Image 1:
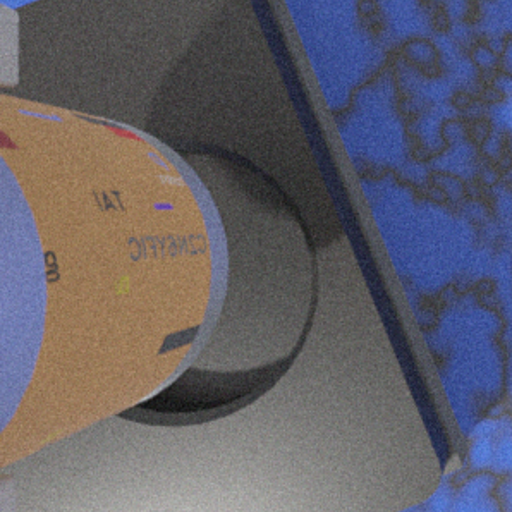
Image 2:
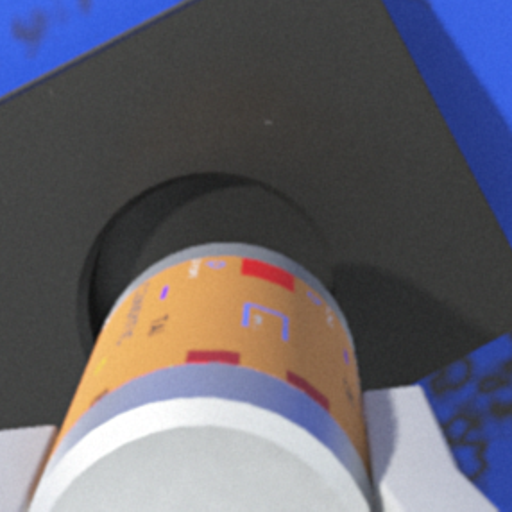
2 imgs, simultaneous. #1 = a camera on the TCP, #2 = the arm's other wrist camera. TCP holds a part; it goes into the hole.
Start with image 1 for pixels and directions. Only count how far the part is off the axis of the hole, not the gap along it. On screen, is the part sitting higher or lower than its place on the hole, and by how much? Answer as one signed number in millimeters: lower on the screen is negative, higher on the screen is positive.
+5.1 mm
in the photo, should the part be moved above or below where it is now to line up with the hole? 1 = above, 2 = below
2
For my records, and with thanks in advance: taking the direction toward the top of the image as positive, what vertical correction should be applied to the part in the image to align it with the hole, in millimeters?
-5.1 mm
